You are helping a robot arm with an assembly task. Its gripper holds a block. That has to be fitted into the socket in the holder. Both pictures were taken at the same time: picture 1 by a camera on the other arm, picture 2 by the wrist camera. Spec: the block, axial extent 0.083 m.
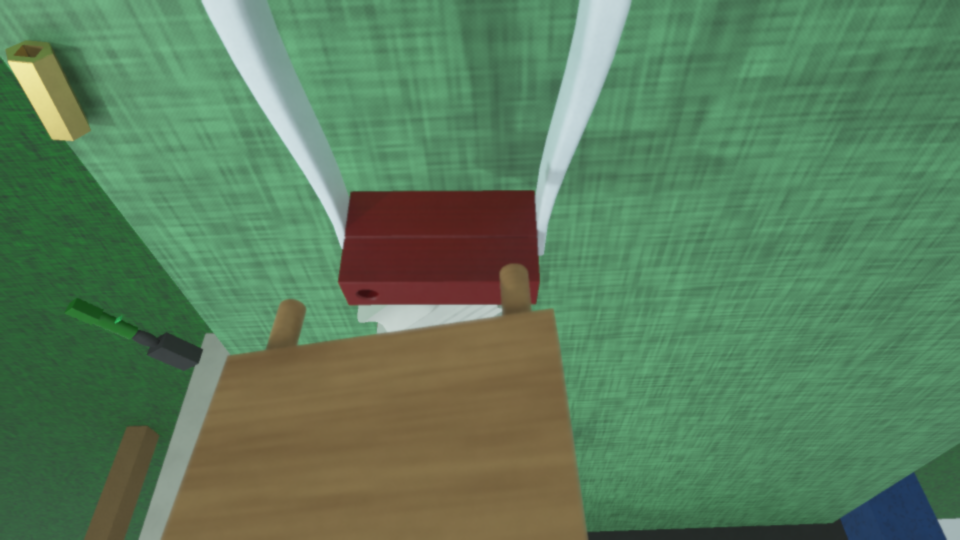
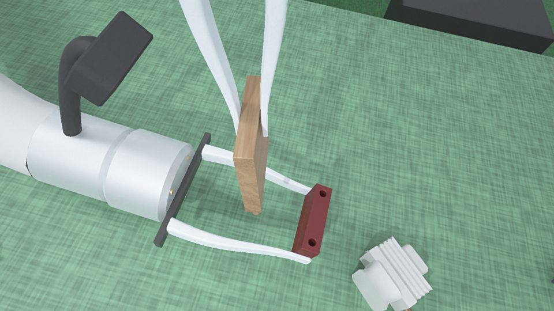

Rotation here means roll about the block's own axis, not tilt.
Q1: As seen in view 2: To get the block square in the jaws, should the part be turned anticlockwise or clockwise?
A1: Anticlockwise
